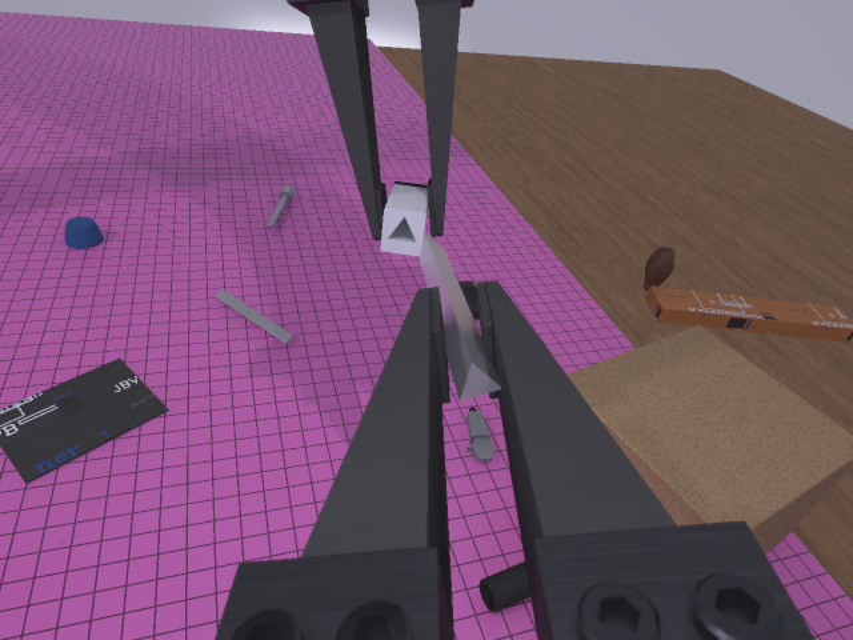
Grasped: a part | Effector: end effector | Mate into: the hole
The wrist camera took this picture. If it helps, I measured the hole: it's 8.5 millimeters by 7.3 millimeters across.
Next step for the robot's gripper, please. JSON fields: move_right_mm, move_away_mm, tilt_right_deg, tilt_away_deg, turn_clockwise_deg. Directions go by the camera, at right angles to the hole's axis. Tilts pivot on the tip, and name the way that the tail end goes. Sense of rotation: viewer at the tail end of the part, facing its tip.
{"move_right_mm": -8.1, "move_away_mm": 1.7, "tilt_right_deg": -8, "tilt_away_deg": 5, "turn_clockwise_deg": 22}
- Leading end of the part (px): (429,246)
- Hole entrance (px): (403,232)
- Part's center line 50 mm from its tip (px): (458,327)
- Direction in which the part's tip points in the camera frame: [-0.10, -0.42, 0.90]
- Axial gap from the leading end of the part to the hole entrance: 11.1 mm
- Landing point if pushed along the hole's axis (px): (431,232)
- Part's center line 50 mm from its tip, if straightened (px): (418,342)
